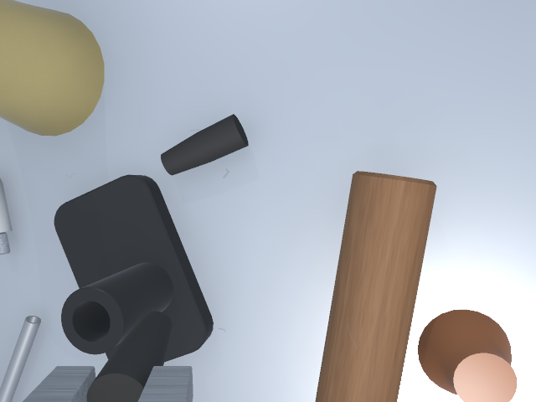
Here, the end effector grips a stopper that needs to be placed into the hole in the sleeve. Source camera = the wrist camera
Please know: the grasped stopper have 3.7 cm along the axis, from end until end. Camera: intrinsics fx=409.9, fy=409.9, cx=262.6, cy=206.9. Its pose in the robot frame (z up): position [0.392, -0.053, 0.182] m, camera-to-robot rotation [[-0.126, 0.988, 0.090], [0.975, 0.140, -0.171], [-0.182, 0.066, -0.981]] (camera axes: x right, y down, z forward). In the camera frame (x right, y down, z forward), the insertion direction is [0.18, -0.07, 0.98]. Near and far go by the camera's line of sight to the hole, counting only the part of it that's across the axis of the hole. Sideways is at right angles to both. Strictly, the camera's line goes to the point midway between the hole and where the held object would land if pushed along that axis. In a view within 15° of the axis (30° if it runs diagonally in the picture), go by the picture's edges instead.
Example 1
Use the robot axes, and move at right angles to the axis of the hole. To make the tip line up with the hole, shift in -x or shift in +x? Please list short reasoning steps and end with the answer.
Move down in the image ≈ -13.6 mm, along [0.75, 0.66, 0.00]
Move away from the camera ≈ 21.6 mm, along [0.66, -0.75, 0.00]
x: -13.6 × 0.75 + 21.6 × 0.66 = 4.1 mm
=> +x
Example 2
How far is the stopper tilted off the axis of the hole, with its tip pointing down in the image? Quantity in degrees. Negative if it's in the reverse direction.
-13
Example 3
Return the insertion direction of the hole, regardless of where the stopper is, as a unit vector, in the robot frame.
[0.00, 0.00, -1.00]
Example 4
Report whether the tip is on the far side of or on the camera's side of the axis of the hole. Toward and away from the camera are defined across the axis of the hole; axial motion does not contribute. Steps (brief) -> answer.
Tip at (156, 326), hole at (91, 321)
Gap along the axis ≈ 2.5 mm
Pushed straight in, it lands at (159, 323)
Its miss has a component of 56.6 px towards the camera
Scale that way ≈ 2.62 px/mm
Offset = 56.6 / 2.62 = 21.6 mm
=> camera's side
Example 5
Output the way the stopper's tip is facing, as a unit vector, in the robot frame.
[-0.12, -0.20, -0.97]
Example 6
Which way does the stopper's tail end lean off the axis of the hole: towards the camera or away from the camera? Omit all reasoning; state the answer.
towards
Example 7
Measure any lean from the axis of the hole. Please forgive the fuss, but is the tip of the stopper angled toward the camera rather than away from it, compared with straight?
No
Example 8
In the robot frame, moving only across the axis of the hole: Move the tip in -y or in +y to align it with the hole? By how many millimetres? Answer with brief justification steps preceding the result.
Move down in the image ≈ -13.6 mm, along [0.75, 0.66, 0.00]
Move away from the camera ≈ 21.6 mm, along [0.66, -0.75, 0.00]
y: -13.6 × 0.66 + 21.6 × -0.75 = -25.2 mm
=> -y, 25.2 mm
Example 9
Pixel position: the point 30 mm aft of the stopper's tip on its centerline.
(126, 382)
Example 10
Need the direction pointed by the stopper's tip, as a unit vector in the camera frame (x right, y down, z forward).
[0.00, -0.21, 0.98]
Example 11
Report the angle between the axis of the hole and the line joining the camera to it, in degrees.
38°
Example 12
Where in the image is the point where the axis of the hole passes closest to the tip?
(86, 323)
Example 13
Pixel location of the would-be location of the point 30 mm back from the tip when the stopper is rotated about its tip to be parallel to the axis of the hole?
(105, 366)
